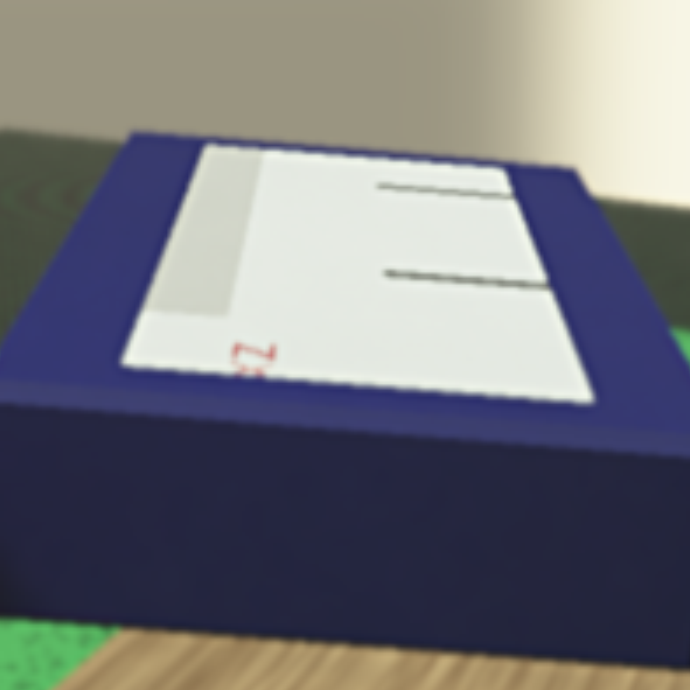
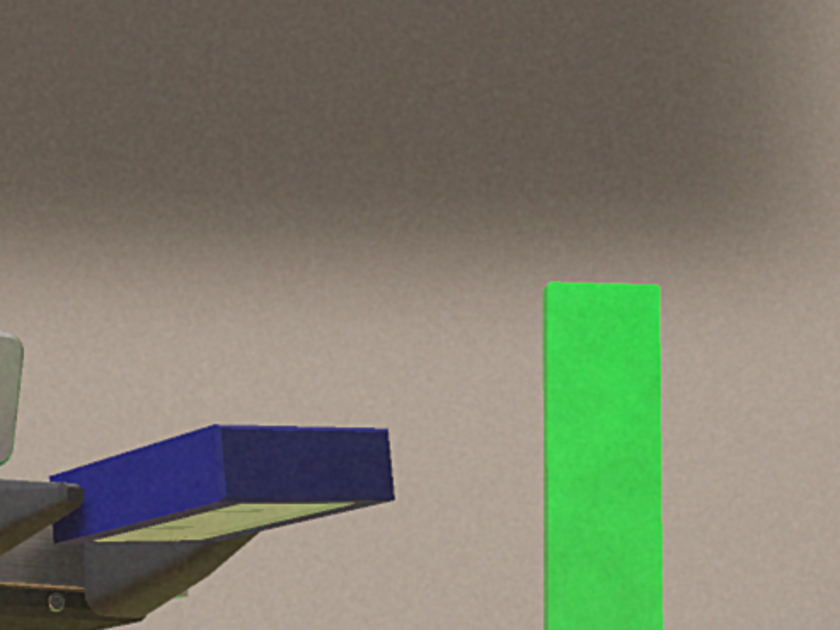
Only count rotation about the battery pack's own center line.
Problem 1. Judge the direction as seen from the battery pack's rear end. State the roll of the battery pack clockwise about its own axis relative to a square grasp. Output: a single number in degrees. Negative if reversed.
+5

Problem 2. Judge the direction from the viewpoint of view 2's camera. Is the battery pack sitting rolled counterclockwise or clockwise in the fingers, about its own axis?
counterclockwise

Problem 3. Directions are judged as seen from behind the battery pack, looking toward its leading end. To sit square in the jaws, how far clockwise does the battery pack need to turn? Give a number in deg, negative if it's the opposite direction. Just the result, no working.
-5

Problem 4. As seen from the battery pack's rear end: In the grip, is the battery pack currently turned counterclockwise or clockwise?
clockwise

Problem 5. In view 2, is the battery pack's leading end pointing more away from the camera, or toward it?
toward
